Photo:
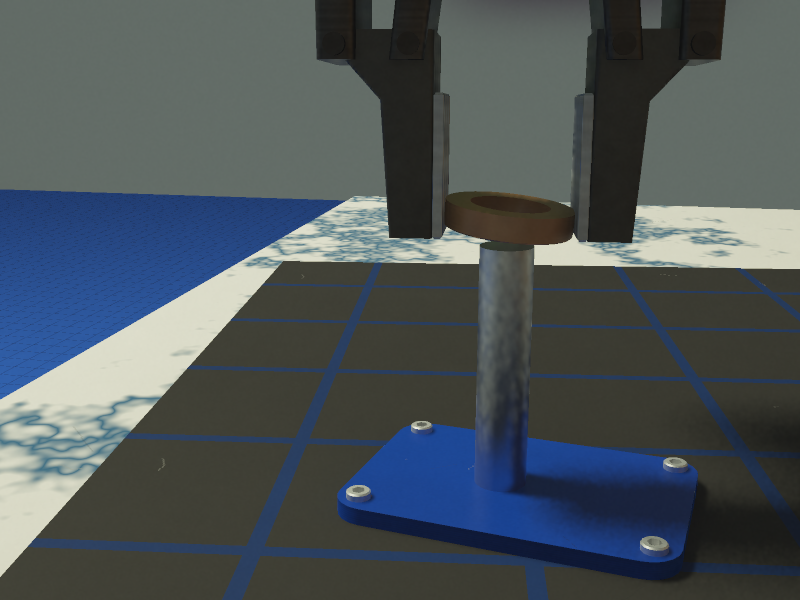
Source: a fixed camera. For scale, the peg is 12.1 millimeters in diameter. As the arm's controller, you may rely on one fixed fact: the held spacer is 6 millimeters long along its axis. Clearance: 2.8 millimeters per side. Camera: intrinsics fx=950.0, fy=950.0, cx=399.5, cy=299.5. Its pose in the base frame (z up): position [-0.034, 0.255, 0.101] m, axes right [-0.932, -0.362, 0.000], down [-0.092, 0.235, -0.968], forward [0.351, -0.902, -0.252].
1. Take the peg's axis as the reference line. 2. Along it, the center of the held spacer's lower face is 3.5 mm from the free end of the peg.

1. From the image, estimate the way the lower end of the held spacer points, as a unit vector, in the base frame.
[0.10, 0.00, -0.99]
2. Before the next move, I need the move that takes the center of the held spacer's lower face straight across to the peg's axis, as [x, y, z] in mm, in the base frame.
[-0.3, 0.8, 0.0]
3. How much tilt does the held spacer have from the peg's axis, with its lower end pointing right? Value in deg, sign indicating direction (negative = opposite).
-6
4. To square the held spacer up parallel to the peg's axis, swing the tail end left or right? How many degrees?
6° left
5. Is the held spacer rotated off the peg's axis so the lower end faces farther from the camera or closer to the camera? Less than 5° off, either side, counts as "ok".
ok
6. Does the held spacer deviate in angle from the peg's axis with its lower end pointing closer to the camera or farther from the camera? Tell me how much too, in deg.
2° farther
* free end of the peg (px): (507, 245)
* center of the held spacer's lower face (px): (507, 229)
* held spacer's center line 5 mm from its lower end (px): (510, 206)
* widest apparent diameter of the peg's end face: 55 px
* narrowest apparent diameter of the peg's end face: 11 px
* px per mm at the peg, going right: 4.6
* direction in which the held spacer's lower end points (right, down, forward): [-0.09, 0.95, 0.29]
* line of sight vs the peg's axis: 79°
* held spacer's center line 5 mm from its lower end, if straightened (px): (507, 206)
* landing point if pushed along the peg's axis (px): (506, 245)
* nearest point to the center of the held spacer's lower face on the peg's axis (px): (507, 229)
